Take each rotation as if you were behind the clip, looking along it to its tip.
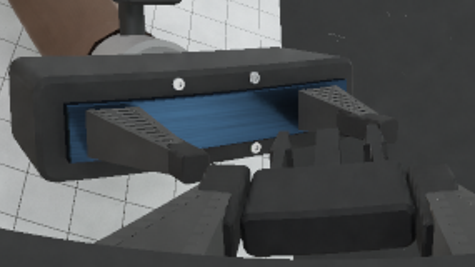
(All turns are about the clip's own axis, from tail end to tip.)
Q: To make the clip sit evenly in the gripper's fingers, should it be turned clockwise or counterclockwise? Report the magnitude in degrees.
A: clockwise, 5 deg
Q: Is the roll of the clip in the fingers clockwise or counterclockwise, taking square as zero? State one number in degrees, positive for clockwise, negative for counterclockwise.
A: -5
